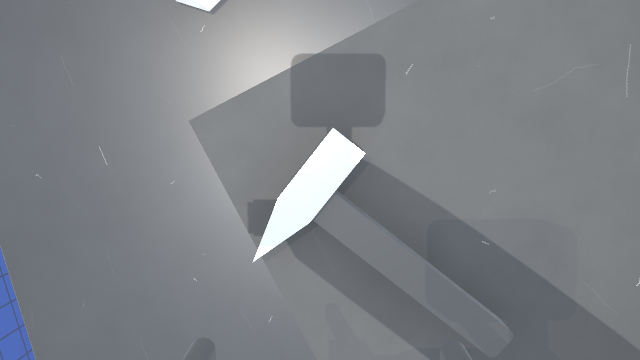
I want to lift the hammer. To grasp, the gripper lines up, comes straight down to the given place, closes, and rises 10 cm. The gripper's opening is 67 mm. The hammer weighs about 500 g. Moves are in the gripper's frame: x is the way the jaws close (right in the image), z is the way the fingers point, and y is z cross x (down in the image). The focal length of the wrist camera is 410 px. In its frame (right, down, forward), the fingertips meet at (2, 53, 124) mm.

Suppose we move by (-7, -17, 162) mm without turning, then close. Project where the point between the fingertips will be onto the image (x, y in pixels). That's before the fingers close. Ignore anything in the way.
(316, 202)

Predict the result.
It's held firmly, and lifts cleanly.
